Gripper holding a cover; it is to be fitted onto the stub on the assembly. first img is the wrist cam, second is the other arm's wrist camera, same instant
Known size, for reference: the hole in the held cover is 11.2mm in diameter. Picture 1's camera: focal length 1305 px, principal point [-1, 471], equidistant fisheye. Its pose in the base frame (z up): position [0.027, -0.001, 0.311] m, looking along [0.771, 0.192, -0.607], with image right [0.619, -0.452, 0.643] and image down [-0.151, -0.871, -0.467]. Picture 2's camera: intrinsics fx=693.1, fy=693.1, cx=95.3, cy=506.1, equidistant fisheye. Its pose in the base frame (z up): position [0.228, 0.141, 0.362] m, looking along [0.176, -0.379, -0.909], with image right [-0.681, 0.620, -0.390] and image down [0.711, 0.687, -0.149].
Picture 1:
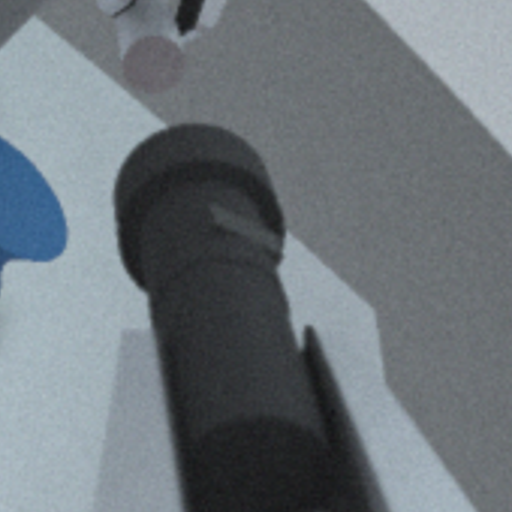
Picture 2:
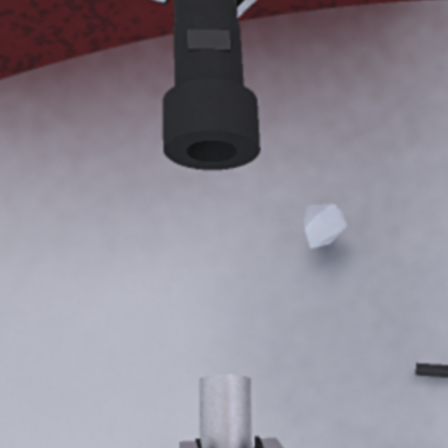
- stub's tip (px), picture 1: [154, 64]
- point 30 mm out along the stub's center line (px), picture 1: [168, 138]
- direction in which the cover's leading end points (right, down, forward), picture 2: [-0.02, 1.00, 0.06]
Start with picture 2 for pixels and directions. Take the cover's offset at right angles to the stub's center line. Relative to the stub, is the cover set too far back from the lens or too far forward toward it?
Too far forward toward the lens, 1.8 mm.
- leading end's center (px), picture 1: [192, 196]
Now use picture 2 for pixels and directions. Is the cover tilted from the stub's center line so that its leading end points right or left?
left
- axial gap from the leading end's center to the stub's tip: 0.0513 m
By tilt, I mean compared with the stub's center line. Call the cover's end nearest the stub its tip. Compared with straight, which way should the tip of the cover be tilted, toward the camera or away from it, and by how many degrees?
Toward the camera, 3°
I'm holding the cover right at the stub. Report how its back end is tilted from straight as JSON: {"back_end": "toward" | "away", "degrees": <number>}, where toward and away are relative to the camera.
{"back_end": "toward", "degrees": 3}
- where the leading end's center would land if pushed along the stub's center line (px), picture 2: [221, 377]
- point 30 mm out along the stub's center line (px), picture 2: [220, 242]
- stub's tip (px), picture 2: [224, 379]
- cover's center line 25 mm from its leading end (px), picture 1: [212, 282]
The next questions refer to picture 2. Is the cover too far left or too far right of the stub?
left
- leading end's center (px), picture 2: [211, 151]
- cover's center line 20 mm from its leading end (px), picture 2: [209, 76]
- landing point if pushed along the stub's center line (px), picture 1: [163, 58]
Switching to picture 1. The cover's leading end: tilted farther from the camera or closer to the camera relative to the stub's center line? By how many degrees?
3° farther
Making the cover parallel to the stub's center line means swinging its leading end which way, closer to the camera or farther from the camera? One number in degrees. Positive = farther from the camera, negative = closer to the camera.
-3
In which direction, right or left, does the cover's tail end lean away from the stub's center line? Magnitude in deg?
1° right
